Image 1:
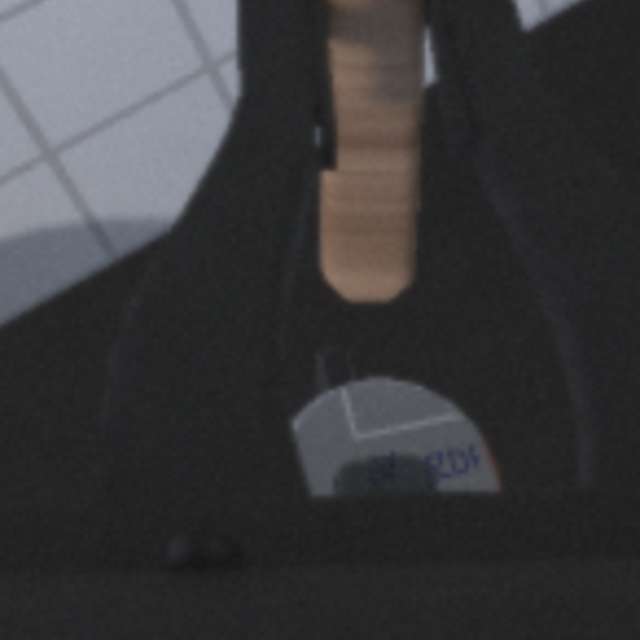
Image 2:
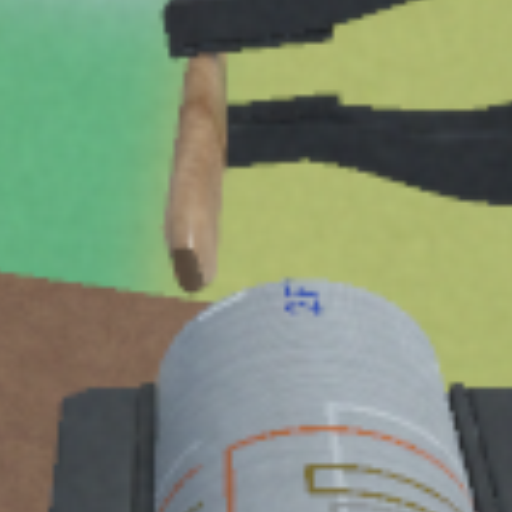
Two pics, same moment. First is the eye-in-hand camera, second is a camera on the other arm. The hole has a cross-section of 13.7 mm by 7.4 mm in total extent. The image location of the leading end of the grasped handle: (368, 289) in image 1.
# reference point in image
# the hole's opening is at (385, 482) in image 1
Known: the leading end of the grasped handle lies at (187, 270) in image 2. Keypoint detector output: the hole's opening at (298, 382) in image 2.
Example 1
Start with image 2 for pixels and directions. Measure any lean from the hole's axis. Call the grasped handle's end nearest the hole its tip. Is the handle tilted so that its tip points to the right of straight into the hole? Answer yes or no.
no
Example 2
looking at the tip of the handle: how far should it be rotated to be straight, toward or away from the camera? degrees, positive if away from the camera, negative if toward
+2.1°
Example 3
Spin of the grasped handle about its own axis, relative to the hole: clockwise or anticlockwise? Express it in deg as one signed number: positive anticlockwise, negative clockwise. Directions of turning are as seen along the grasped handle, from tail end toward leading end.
-12.5
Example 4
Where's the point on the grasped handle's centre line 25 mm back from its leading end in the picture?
(199, 163)
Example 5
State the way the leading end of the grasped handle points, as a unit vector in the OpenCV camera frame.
[-0.06, 0.46, -0.88]
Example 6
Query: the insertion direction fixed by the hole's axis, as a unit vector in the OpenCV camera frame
[0.00, 0.49, -0.87]
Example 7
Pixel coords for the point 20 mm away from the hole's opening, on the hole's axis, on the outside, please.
(286, 266)
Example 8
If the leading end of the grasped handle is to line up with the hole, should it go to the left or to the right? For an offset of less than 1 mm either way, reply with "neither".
Right
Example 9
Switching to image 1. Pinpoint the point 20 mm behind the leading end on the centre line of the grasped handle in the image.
(370, 185)
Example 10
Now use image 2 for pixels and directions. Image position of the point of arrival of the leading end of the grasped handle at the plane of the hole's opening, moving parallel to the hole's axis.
(188, 393)
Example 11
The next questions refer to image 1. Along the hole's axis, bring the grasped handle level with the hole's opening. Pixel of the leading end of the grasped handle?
(373, 395)
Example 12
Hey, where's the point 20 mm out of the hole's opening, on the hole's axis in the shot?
(380, 382)
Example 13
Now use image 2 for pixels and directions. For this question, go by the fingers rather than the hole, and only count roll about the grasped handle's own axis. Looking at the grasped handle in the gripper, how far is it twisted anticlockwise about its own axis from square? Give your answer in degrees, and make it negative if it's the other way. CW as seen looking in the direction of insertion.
-3.3
